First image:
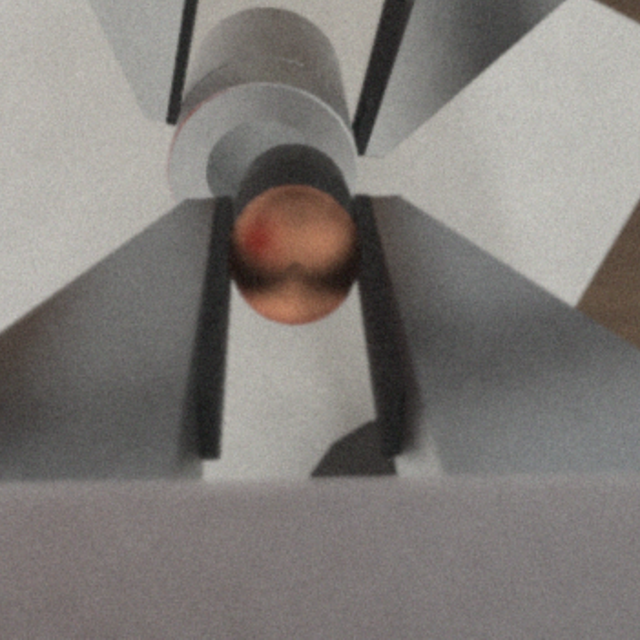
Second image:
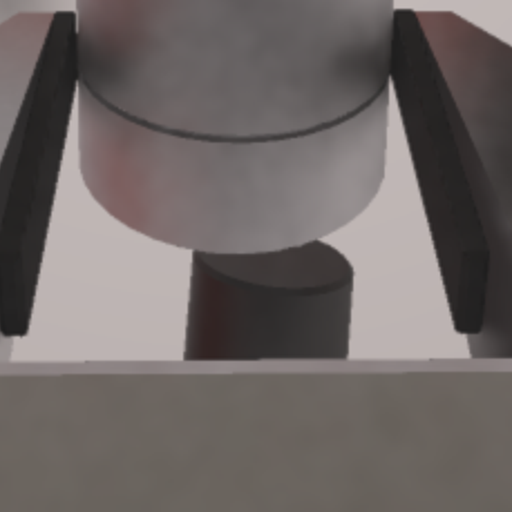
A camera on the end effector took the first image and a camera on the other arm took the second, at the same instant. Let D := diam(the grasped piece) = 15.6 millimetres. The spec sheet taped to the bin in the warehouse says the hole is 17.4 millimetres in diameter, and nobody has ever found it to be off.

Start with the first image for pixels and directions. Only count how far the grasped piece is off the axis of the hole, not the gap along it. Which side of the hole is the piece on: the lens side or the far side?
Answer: the lens side
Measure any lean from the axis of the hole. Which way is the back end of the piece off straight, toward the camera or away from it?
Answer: Toward the camera, by 19°.
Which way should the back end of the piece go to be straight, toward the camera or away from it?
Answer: Away from the camera, by 19°.
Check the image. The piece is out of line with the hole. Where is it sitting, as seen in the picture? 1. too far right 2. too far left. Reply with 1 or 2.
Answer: 1
